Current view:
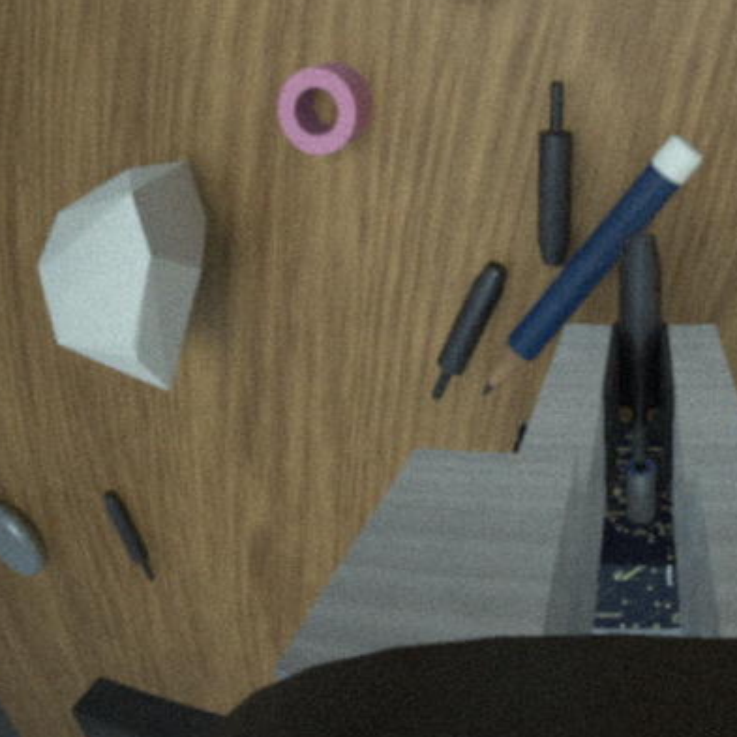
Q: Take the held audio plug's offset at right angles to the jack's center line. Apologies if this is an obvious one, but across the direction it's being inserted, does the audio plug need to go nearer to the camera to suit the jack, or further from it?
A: further

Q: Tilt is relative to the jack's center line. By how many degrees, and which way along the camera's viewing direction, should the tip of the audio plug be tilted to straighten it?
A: 15° away from the camera
